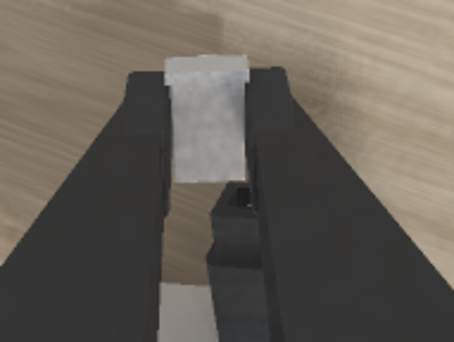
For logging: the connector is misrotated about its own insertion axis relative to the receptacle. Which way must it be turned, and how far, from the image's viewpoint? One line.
clockwise 20 degrees

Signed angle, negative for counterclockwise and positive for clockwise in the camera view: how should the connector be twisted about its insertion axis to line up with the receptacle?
20°

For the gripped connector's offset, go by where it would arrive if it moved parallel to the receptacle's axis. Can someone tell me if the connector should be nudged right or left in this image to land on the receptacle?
It should be nudged right.

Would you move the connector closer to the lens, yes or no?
No

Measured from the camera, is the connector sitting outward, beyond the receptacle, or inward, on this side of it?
Inward

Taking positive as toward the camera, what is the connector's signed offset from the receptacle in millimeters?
+8 mm

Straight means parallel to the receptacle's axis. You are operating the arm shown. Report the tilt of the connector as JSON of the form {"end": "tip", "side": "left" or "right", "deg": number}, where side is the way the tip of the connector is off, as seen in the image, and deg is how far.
{"end": "tip", "side": "left", "deg": 7}

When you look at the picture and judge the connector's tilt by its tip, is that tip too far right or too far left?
The tip is too far left.
